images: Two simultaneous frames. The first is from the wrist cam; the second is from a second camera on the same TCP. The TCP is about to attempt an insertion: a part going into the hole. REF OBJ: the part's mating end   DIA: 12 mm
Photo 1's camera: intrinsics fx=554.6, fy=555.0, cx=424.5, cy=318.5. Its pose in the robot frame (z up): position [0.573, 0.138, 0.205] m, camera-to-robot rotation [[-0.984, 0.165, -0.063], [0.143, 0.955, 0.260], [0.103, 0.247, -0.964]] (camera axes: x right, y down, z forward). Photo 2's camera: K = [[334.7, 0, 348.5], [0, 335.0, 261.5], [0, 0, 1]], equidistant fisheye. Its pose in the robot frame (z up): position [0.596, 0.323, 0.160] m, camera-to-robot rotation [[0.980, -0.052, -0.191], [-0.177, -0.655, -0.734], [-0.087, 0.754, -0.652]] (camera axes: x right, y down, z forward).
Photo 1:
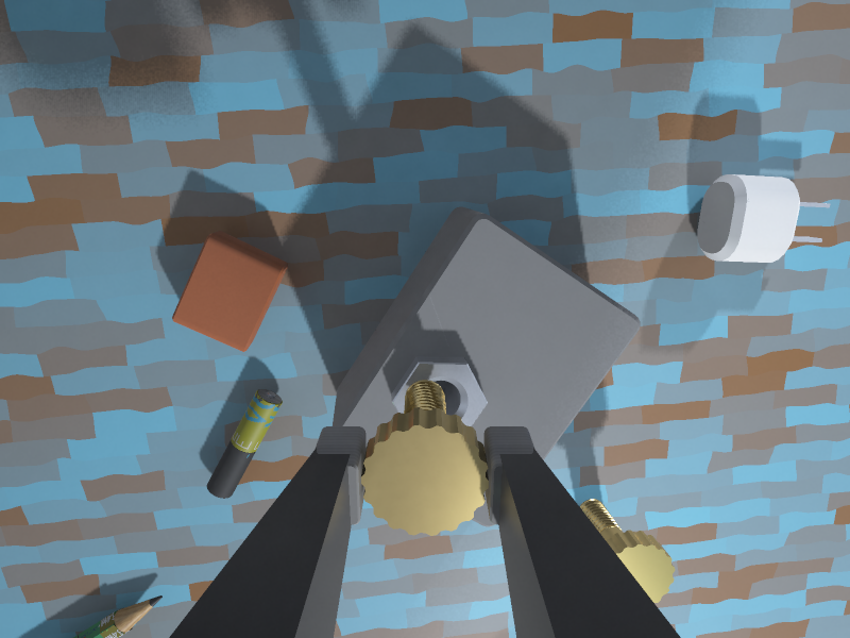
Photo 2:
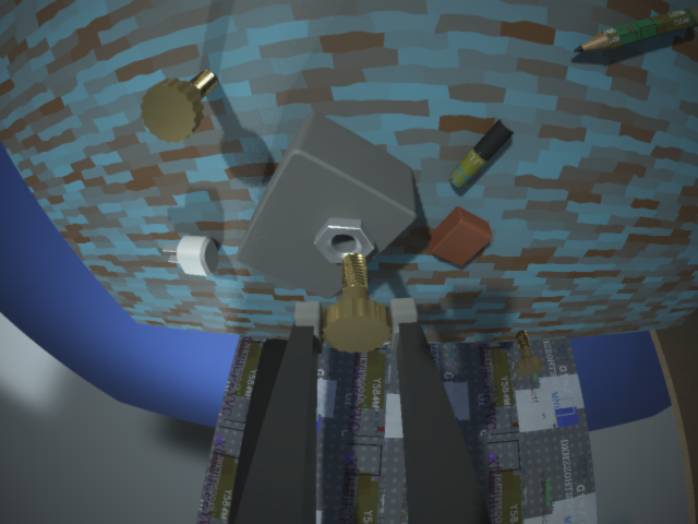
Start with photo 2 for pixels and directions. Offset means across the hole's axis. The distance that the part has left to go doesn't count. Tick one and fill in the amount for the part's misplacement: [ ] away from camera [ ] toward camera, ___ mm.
Away from camera, 4 mm
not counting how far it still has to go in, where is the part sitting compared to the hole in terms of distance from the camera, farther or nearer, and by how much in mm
farther, 4 mm
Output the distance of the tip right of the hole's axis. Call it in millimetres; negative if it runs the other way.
6
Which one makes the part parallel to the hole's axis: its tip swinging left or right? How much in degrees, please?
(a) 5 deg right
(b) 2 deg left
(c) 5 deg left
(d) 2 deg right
a
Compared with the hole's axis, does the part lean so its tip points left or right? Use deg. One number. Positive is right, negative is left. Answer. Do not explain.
-5
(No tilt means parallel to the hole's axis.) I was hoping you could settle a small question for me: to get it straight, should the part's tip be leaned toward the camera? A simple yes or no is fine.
Yes
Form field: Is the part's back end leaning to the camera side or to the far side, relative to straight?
The back end leans 4° to the camera side.
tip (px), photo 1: (425, 397)
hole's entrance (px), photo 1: (440, 402)
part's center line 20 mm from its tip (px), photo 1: (425, 430)
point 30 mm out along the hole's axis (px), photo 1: (455, 449)
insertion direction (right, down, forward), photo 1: [-0.10, -0.25, 0.96]
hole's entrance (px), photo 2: (343, 246)
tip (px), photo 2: (354, 260)
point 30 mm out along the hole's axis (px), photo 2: (337, 297)
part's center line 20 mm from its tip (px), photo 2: (355, 292)
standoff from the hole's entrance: 5 mm
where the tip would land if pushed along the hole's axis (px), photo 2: (354, 253)
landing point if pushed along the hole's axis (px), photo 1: (423, 390)
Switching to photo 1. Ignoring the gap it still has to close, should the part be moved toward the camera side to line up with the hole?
No
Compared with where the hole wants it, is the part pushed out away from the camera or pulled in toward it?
Pulled in
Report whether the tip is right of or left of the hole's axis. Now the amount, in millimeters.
4 mm left
